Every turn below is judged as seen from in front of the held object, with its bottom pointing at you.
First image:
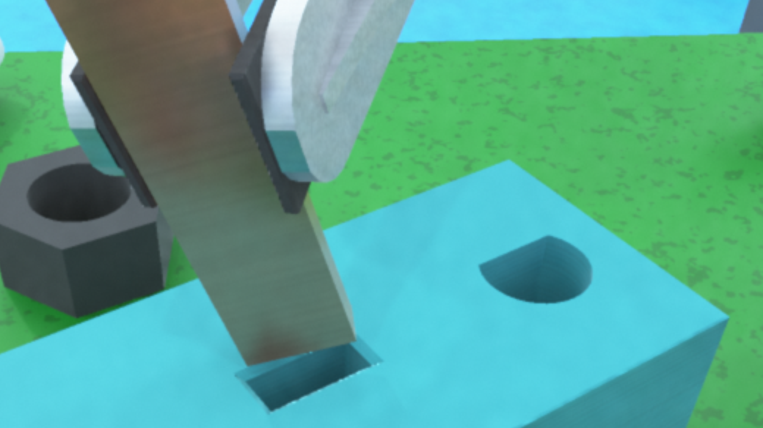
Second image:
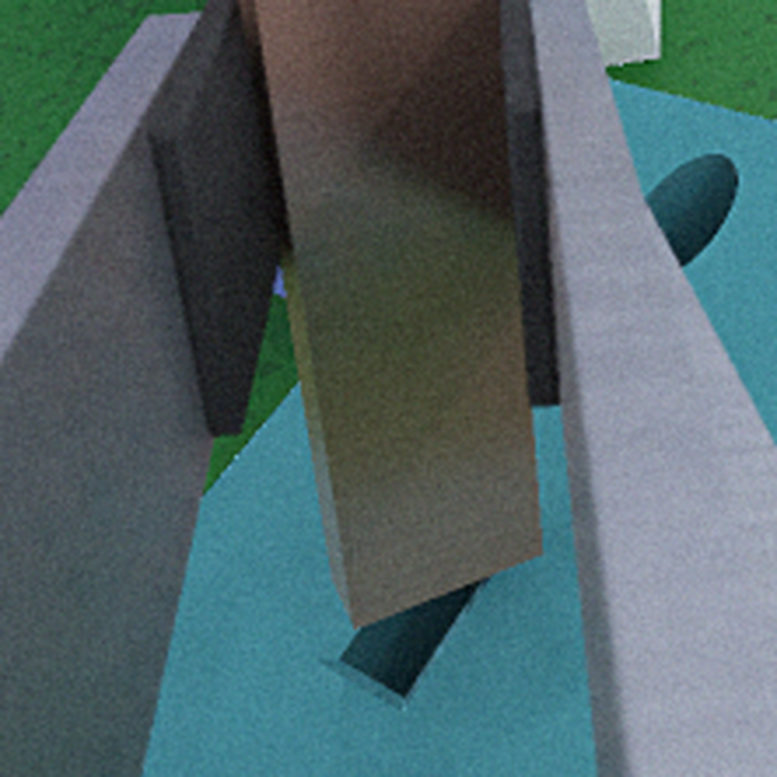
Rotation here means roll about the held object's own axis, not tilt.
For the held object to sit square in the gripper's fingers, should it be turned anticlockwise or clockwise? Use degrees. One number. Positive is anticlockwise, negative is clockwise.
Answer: 22
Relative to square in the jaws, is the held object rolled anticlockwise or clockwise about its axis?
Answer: Clockwise
